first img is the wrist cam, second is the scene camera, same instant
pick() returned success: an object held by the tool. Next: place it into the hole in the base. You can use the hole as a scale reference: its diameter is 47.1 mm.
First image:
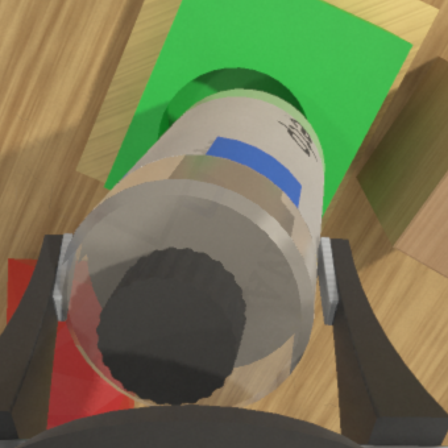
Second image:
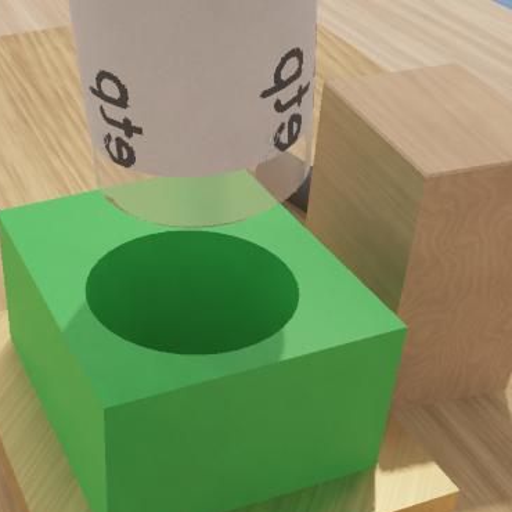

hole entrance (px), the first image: x=233, y=144
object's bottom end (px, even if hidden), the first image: x=243, y=167
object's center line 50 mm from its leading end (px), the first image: x=215, y=231
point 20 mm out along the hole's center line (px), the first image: x=234, y=161
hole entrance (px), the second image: x=190, y=287
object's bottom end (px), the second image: x=201, y=168
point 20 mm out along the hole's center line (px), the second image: x=194, y=209
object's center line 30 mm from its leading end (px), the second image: x=193, y=31
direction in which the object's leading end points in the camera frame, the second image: [0.15, 0.72, 0.68]
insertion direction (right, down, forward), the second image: [0.05, 0.78, 0.62]
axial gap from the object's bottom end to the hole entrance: 2.82 cm
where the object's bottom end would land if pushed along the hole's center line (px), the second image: x=196, y=281
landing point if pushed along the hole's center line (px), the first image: x=242, y=142

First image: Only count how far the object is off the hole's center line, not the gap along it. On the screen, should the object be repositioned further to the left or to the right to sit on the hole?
It should be repositioned further to the left.

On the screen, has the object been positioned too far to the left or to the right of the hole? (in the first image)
It has been positioned too far to the right.

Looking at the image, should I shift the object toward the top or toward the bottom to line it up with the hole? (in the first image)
Shift it toward the bottom of the image.

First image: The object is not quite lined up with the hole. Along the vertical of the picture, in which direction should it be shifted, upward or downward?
Downward

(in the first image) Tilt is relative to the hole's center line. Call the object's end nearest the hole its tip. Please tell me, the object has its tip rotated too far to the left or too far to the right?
Too far to the right.

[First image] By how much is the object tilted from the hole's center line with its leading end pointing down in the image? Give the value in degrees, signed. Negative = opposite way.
0

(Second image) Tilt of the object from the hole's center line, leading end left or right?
right

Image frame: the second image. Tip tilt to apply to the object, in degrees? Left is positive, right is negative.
+5°
